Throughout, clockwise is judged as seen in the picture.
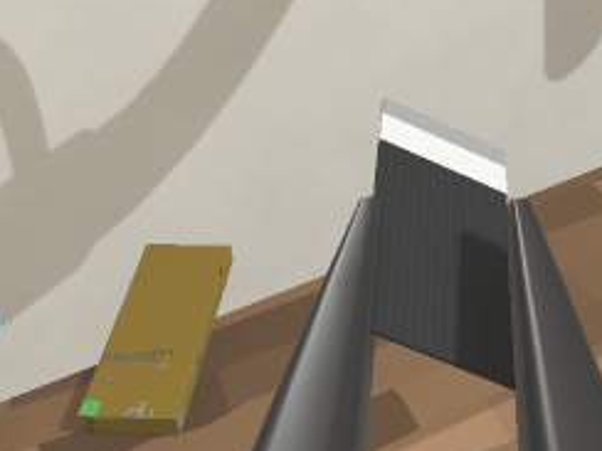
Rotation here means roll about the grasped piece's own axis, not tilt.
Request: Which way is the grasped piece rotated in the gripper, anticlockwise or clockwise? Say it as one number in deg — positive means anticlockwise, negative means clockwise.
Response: -27.8
